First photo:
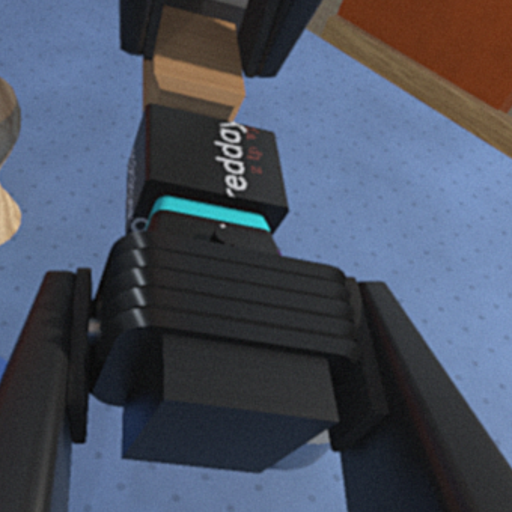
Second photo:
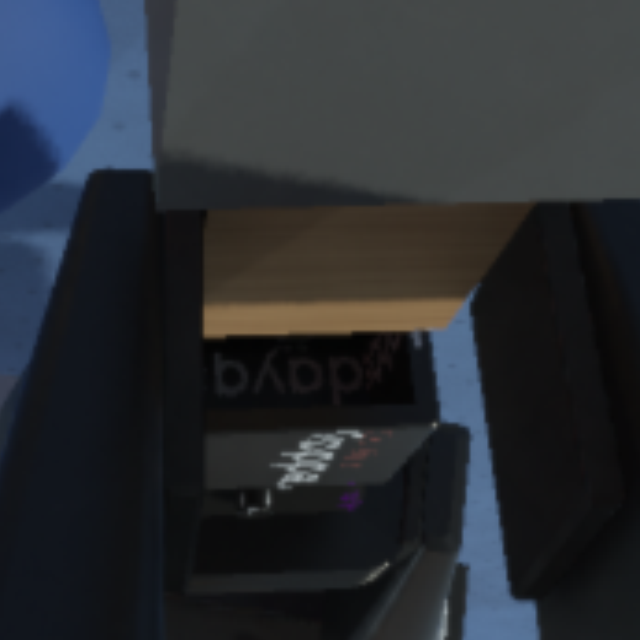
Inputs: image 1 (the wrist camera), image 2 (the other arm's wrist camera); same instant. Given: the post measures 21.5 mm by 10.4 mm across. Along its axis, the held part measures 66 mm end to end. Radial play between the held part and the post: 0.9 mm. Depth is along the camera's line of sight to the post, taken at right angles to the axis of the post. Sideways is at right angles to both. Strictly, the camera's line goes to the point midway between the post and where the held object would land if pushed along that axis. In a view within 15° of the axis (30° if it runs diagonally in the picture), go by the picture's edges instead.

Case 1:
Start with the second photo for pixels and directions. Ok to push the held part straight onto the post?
Yes. It's lined up and straight, so guide it straight on.
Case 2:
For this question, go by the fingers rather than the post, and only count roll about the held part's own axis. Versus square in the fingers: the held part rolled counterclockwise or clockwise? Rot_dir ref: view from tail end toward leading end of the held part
clockwise
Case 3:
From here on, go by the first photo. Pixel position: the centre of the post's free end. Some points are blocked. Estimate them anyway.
(193, 110)
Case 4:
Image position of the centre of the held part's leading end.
(198, 150)
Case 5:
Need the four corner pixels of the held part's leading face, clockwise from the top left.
(146, 100), (277, 131), (243, 191), (126, 167)
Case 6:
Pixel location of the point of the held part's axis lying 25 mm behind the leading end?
(205, 237)
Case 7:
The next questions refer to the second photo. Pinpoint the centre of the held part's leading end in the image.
(287, 347)
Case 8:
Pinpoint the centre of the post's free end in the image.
(305, 284)
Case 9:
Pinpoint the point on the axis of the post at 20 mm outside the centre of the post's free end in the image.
(275, 361)
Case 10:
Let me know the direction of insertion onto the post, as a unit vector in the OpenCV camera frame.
[0.03, -0.34, -0.94]
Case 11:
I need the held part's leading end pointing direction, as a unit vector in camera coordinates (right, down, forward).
[0.03, -0.34, -0.94]
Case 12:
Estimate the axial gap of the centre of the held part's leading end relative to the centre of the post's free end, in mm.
14.3
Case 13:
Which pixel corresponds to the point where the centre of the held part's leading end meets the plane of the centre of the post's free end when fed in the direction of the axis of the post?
(310, 290)
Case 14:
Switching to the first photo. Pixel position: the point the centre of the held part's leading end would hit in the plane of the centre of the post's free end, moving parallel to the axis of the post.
(195, 108)
